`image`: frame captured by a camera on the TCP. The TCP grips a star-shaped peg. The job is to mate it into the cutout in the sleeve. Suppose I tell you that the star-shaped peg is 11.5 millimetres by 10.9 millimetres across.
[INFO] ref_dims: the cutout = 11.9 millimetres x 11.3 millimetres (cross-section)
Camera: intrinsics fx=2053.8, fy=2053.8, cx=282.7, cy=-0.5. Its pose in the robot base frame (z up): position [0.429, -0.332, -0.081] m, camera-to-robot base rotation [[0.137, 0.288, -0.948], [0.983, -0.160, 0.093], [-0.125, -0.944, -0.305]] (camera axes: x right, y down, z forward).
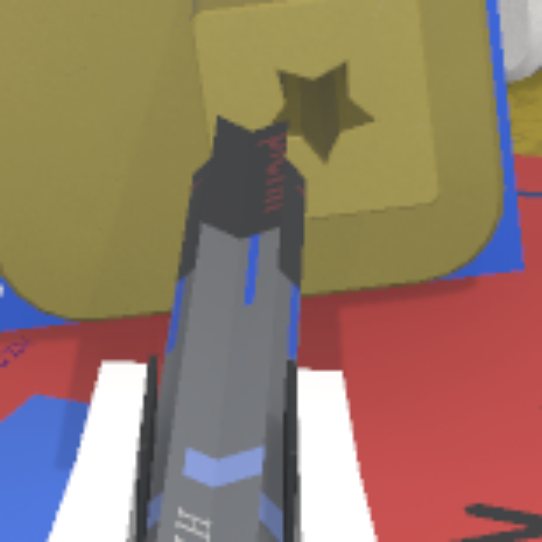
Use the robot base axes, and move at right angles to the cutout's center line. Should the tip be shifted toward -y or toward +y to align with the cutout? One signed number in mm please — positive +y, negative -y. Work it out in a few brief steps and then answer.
Move to the right ≈ 7.0 mm, along [0.13, 0.99, -0.10]
Move further from the camera ≈ -0.6 mm, along [-0.01, -0.10, -0.99]
y: 7.0 × 0.99 + -0.6 × -0.1 = 7.0 mm
Answer: 7.0
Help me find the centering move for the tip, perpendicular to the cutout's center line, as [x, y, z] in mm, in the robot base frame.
[0.9, 7.0, -0.1]
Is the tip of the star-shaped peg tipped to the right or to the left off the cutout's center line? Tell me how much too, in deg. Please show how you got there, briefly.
Tip at (250, 160)
50 mm back along its center line: (218, 465)
If it were straight, that would be at (245, 406)
The difference has a component of 29.4 px to the left
At about 12.85 px/mm, that's 29.4 / 12.85 = 2.3 mm
Its tail end leans asin(2.3 / 50) = 3° that way, so its tip points to the right
Answer: Right, 3°
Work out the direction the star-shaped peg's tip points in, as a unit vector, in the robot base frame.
[-0.98, 0.19, 0.10]
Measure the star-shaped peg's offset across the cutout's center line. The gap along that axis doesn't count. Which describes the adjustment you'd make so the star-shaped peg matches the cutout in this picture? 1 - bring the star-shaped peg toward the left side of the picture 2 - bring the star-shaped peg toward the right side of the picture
2
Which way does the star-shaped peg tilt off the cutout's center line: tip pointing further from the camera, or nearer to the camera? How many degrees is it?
Nearer, 6°
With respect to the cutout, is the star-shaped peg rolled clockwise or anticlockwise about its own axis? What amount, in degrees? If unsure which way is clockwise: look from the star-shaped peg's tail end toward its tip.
Clockwise, 10°
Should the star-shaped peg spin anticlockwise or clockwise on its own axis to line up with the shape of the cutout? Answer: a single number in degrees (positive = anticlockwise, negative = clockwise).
10
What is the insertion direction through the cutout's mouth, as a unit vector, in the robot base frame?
[-0.99, 0.13, 0.00]
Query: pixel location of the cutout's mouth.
(317, 111)
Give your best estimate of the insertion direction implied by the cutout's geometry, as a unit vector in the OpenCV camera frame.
[-0.01, -0.31, 0.95]
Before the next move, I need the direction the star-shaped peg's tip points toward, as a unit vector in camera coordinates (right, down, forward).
[0.04, -0.41, 0.91]
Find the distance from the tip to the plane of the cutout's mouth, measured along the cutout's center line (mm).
11.8 mm
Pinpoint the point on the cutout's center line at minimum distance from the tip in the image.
(320, 153)
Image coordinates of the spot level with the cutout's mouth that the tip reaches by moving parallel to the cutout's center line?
(251, 118)
